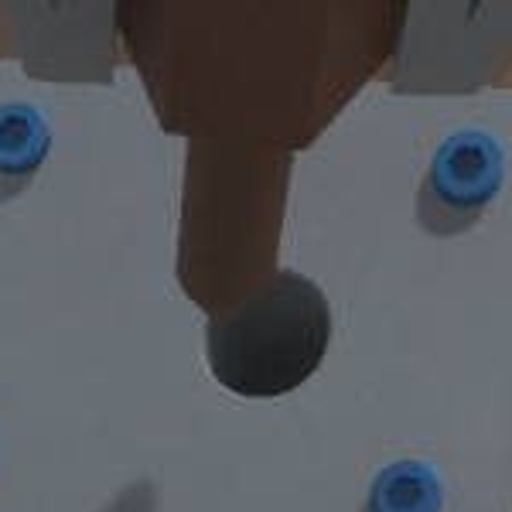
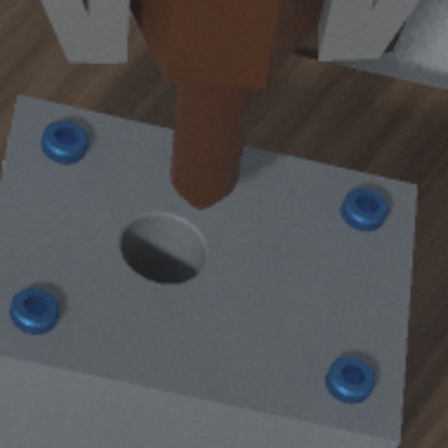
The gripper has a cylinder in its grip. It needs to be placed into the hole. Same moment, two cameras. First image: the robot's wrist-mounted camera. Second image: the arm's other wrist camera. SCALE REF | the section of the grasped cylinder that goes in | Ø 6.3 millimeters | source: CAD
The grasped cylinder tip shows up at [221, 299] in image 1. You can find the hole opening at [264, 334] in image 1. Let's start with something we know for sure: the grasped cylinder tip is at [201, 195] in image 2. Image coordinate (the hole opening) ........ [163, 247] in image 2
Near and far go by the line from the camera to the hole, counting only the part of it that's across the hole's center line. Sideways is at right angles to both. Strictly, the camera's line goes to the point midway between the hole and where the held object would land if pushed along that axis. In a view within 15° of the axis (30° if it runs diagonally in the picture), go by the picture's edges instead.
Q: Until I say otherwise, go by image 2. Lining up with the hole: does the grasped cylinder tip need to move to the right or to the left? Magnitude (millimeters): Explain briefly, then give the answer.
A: Leading end at [201, 195], hole at [163, 247]
Gap along the axis ≈ 7.3 mm
Pushed straight in, it lands at [182, 249]
Its miss has a component of 18.1 px to the right
Scale that way ≈ 10.17 px/mm
Offset = 18.1 / 10.17 = 1.8 mm
=> 1.8 mm left

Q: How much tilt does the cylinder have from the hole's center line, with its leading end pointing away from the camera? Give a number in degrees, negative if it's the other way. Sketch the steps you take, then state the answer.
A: If it were straight, the cylinder would be seen about 46° from end-on
It's seen about 31° from end-on
Its tail end leans 46 - 31 = 15° nearer to the camera, so its leading end points further from the camera
=> 15

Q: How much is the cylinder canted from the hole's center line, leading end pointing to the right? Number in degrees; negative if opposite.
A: 7

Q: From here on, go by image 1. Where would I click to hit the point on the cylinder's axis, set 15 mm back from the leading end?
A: [238, 160]

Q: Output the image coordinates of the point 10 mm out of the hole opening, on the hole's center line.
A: [244, 282]

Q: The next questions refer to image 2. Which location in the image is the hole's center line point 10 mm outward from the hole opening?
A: [189, 172]

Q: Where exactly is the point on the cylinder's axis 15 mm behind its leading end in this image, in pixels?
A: [213, 98]

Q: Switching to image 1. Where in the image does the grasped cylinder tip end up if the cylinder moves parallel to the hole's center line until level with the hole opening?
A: [237, 335]
